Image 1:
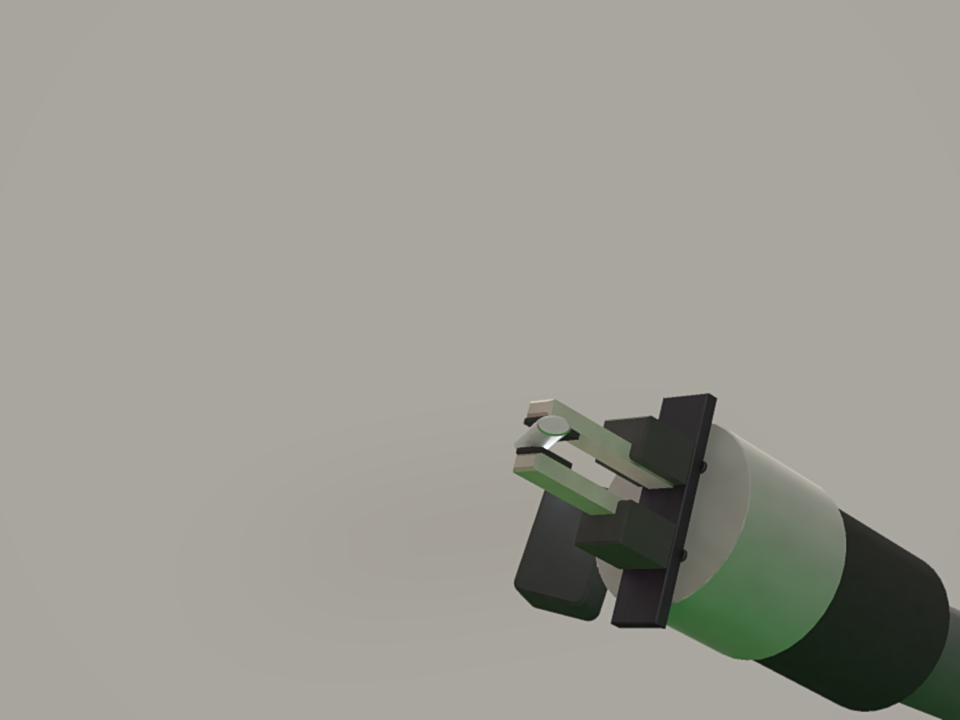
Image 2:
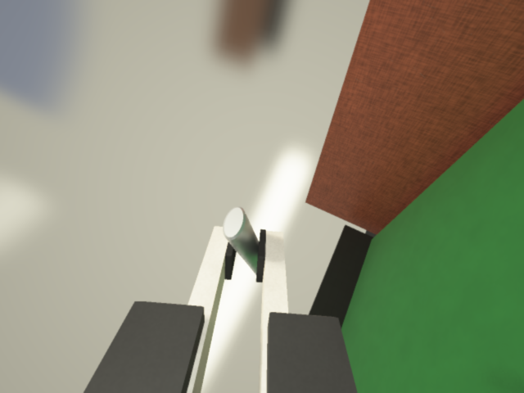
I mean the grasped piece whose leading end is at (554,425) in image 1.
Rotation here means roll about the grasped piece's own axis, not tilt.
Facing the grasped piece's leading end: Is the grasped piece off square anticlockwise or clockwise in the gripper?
anticlockwise

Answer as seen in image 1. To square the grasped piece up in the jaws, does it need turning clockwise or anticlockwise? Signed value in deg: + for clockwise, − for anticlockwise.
10

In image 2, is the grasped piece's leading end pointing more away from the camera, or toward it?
away

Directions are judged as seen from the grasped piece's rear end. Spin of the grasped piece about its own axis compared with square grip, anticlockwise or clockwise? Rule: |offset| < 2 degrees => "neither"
clockwise
